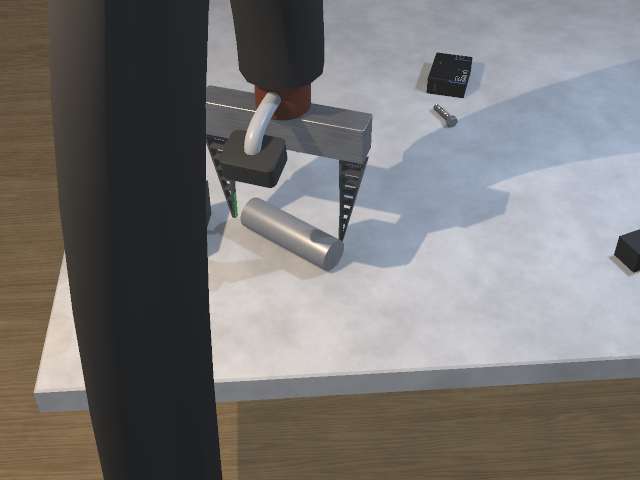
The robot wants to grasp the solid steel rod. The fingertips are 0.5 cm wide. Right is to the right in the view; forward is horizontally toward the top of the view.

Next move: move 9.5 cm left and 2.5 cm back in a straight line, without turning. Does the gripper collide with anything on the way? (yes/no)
yes
